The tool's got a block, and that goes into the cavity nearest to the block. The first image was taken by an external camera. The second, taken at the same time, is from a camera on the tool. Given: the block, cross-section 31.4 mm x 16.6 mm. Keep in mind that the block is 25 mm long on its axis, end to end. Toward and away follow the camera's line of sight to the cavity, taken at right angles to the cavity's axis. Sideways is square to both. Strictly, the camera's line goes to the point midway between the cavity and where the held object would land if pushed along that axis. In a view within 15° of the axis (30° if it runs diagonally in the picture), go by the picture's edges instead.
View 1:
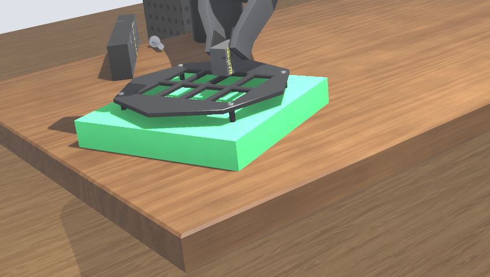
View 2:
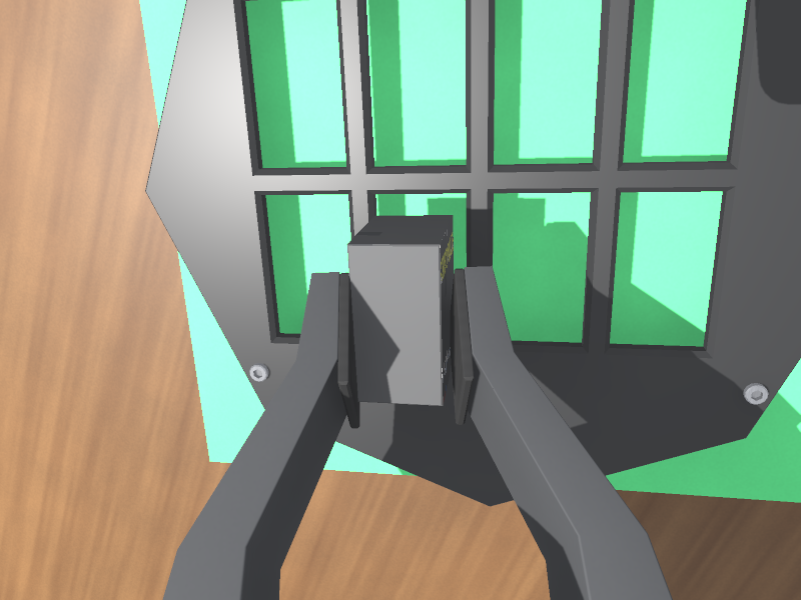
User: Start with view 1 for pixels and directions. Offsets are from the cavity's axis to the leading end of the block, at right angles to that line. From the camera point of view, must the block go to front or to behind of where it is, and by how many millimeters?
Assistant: To front, 1 mm
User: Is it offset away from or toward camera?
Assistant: Away
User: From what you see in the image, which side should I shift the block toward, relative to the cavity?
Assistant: The left
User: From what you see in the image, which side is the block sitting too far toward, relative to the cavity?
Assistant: The right
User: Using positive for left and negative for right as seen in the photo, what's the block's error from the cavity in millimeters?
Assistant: -1 mm
